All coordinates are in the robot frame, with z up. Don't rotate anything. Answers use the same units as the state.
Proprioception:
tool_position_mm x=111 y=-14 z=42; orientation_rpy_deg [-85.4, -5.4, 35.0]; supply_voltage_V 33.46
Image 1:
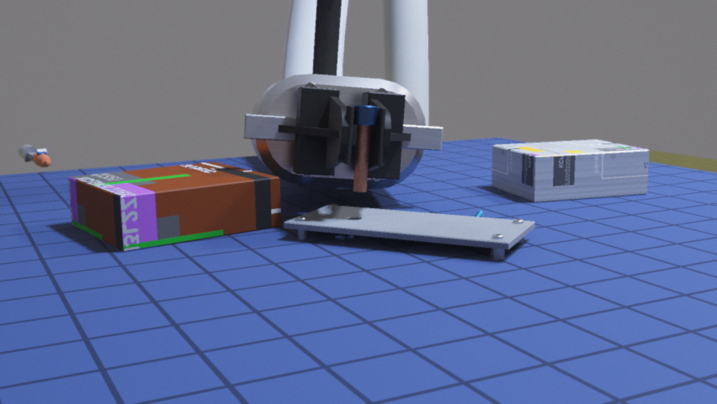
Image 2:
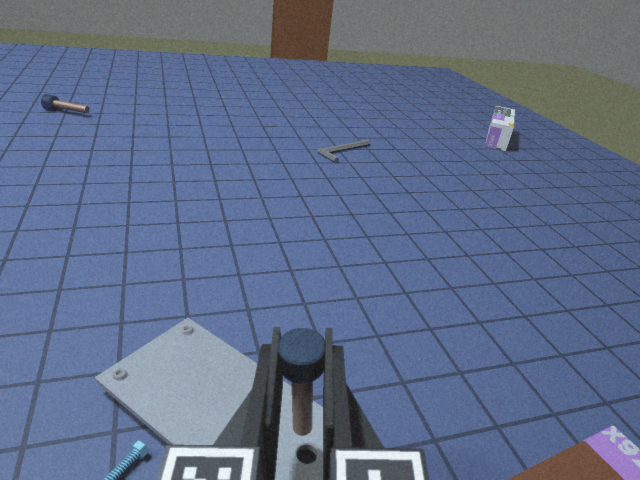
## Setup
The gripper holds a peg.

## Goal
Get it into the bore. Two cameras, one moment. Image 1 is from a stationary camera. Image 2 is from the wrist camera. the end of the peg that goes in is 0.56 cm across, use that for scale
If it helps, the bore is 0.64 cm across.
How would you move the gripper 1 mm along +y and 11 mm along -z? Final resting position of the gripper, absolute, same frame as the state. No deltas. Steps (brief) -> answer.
Now at x=111 y=-14 z=42
Move by x=0 y=1 z=-11
x: 111 + 0 = 111
y: -14 + 1 = -13
z: 42 - 11 = 31
Final answer: x=111 y=-13 z=31
